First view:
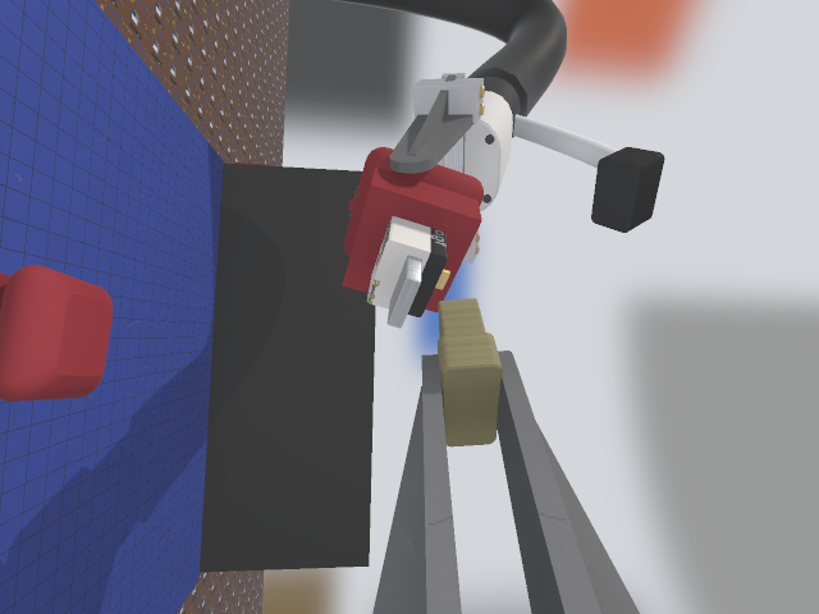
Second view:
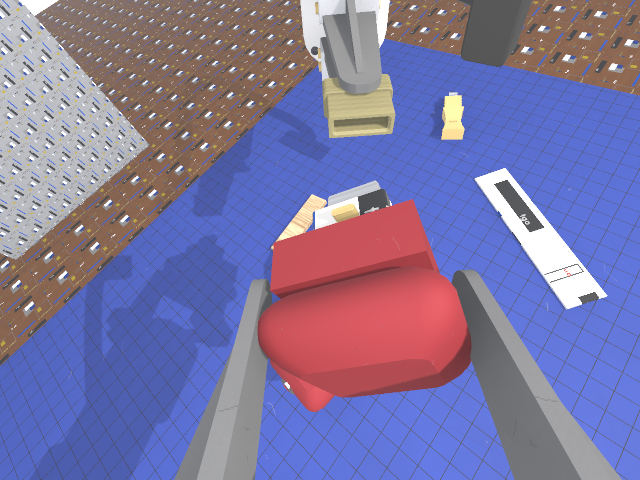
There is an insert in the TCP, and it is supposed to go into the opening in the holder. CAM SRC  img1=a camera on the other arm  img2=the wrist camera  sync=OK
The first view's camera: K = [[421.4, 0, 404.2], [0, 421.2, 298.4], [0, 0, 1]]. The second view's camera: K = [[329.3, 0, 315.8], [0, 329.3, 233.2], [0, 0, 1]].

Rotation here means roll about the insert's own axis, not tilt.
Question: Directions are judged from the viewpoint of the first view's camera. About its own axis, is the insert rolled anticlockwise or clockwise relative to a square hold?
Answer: clockwise
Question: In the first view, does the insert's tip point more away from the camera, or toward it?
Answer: toward
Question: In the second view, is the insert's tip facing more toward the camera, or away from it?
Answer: away
